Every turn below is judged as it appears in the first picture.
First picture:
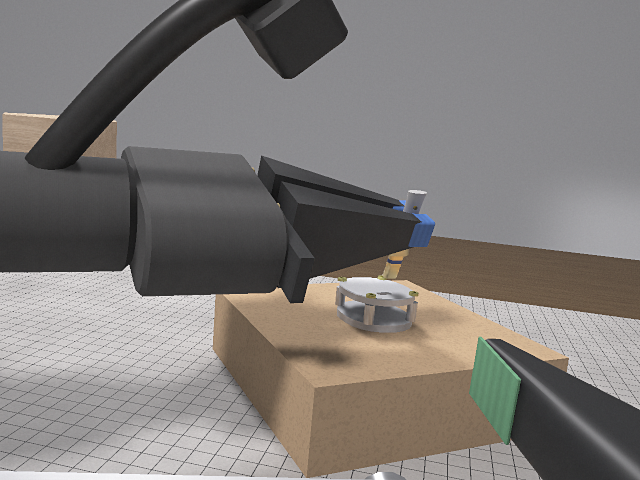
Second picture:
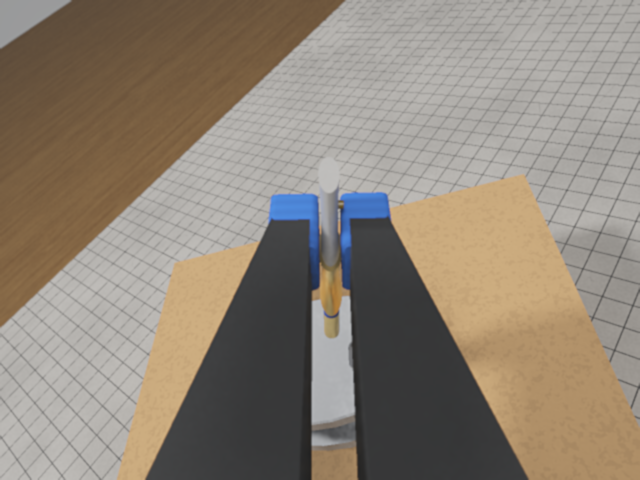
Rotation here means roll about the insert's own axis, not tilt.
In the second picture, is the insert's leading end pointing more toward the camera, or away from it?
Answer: Away
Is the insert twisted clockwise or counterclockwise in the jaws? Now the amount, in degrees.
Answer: 0.0°
